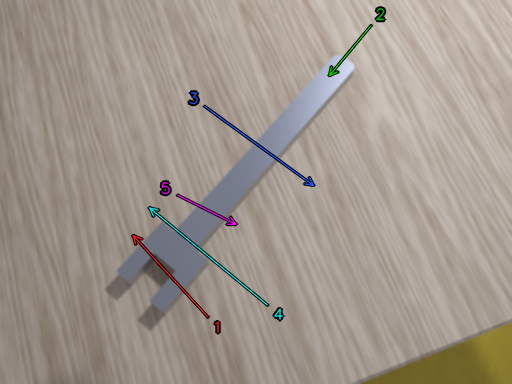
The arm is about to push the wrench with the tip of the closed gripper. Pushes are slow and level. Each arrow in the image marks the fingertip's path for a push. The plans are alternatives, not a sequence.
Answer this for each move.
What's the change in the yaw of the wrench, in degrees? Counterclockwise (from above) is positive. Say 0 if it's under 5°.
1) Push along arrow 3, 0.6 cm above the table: -33
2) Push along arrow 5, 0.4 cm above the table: 18
